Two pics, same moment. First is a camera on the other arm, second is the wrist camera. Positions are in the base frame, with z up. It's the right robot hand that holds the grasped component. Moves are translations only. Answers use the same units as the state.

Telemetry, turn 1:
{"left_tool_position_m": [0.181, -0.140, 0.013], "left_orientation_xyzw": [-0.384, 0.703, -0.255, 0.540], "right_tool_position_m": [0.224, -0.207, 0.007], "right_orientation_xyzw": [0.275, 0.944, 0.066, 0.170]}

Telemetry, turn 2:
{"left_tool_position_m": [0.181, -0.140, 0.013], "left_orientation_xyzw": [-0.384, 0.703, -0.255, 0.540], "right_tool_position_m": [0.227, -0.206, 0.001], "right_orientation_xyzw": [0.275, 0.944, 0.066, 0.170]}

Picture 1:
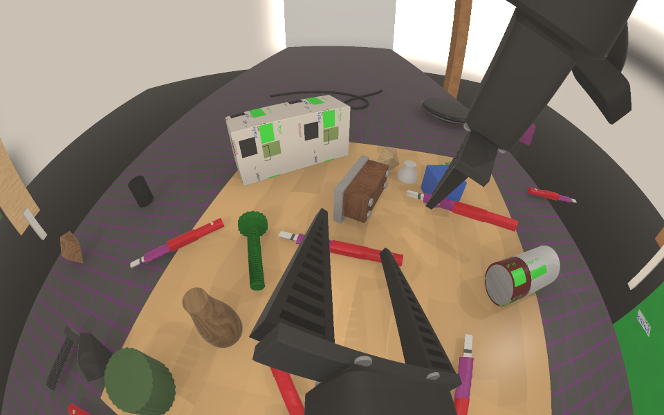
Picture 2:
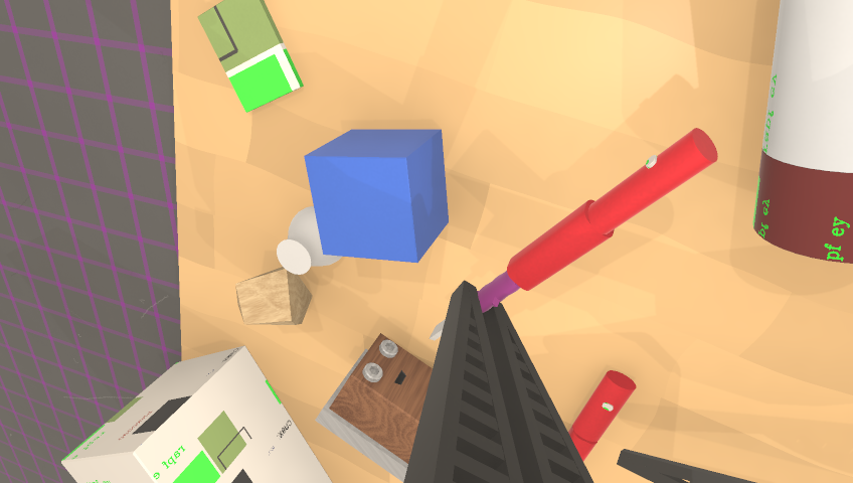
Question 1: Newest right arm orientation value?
[0.275, 0.944, 0.066, 0.170]
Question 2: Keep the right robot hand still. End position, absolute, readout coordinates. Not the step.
[0.227, -0.206, 0.001]
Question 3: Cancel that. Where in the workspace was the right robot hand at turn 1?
[0.224, -0.207, 0.007]
